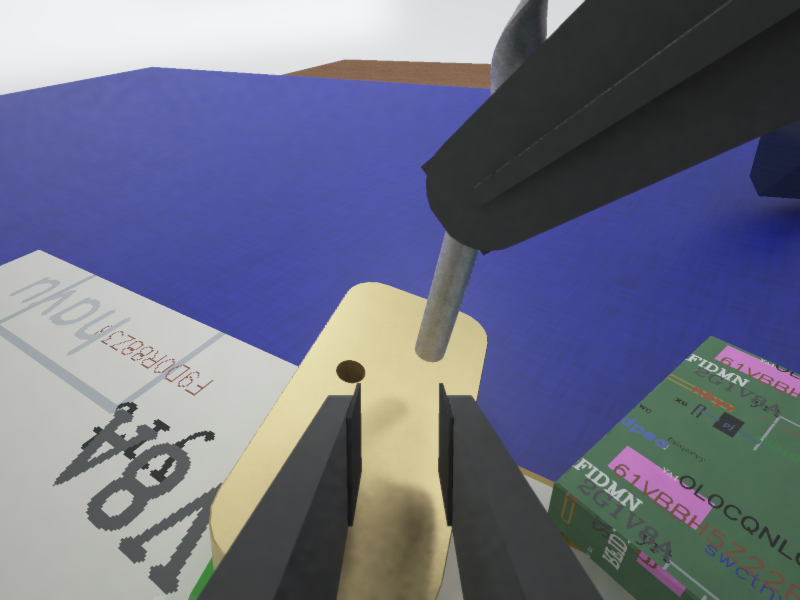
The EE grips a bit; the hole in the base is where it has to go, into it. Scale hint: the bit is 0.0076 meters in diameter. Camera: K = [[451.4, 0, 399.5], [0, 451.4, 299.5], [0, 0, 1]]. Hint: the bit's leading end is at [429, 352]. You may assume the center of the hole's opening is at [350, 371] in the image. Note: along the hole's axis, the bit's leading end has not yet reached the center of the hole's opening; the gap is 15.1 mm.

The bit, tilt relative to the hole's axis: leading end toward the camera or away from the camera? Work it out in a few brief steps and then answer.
If it were straight, the bit would be seen about 46° from end-on
It's seen about 44° from end-on
Its tail end leans 46 - 44 = 2° toward the camera, so its leading end points away from the camera
Answer: away

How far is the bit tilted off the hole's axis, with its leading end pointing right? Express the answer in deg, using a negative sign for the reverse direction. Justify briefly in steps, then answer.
Leading end at [429, 352]
50 mm back along its center line: [486, 163]
If it were straight, that would be at [502, 164]
The difference has a component of 17.0 px left
At about 5.67 px/mm, that's 17.0 / 5.67 = 3.0 mm
Its tail end leans asin(3.0 / 50) = 3° that way, so its leading end points right
Answer: +3

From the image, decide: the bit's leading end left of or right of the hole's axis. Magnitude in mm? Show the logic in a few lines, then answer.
Leading end at [429, 352], hole at [350, 371]
Gap along the axis ≈ 15.1 mm
Pushed straight in, it lands at [414, 390]
Its miss has a component of 66.1 px right
Scale that way ≈ 3.72 px/mm
Offset = 66.1 / 3.72 = 17.8 mm
Answer: right, 17.8 mm
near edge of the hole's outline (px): [346, 382]
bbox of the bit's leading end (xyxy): [417, 343, 441, 361]
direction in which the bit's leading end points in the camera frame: [-0.16, 0.74, 0.65]
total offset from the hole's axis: 17.8 mm
